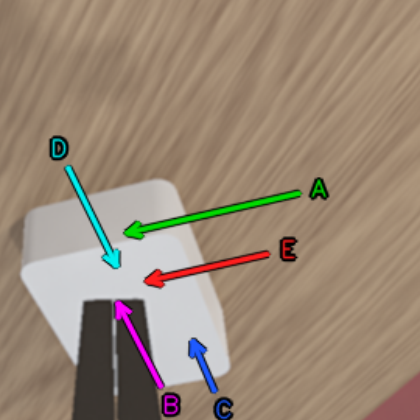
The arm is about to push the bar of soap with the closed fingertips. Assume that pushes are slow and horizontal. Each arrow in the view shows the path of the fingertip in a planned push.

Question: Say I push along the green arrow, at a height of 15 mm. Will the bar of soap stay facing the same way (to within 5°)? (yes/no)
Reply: no
